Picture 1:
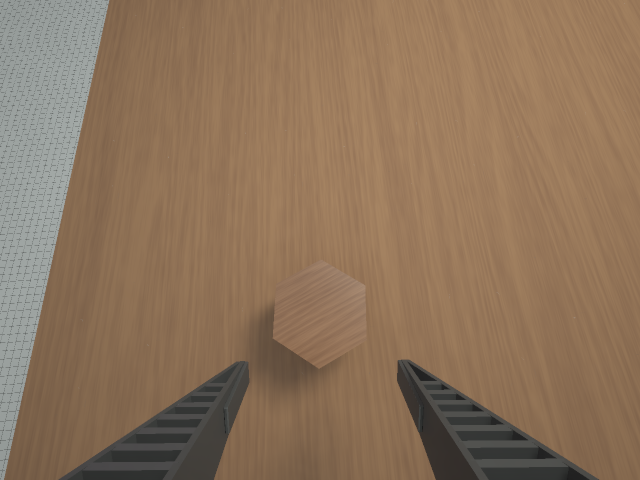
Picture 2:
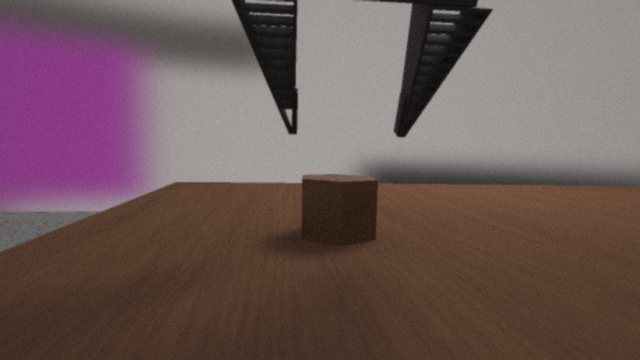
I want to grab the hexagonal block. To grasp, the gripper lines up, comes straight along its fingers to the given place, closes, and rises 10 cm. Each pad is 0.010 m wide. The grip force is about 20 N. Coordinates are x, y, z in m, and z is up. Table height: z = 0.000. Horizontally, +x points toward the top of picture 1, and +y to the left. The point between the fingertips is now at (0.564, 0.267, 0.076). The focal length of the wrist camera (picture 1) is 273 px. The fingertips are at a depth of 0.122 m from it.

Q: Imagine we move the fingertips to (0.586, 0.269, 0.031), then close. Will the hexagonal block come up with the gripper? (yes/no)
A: yes

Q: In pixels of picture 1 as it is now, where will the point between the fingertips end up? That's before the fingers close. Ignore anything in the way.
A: (319, 319)

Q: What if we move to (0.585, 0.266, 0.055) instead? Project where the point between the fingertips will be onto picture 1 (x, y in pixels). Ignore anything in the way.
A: (326, 321)

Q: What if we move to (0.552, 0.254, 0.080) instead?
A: (354, 403)

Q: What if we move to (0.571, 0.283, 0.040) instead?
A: (295, 346)

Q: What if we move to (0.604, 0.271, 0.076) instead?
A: (315, 281)
